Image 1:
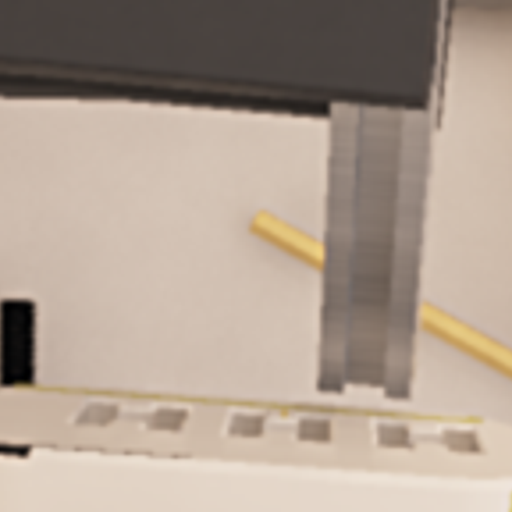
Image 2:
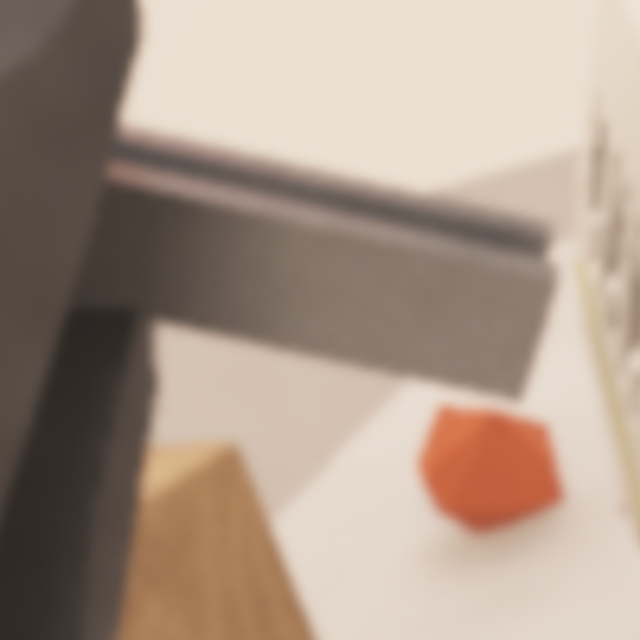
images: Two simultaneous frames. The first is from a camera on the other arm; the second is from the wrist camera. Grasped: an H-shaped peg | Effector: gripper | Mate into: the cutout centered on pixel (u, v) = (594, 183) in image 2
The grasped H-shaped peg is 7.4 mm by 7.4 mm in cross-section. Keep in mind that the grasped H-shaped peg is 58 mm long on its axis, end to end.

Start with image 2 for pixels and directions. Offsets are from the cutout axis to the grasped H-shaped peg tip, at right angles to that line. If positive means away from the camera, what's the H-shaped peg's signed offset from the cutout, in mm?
-3 mm
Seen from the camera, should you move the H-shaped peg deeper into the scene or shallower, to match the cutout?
Deeper
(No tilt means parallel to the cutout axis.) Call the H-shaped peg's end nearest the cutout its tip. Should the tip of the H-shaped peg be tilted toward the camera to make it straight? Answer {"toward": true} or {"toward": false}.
{"toward": true}
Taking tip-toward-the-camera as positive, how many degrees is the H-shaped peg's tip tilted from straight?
-4 degrees
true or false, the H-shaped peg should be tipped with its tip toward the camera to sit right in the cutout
true
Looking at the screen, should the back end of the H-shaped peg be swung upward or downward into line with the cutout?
downward
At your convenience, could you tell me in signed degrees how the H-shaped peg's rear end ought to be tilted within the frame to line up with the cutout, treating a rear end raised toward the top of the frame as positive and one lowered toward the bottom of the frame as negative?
-9°
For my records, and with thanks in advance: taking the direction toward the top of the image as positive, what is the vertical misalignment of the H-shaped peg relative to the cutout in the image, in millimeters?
-7 mm
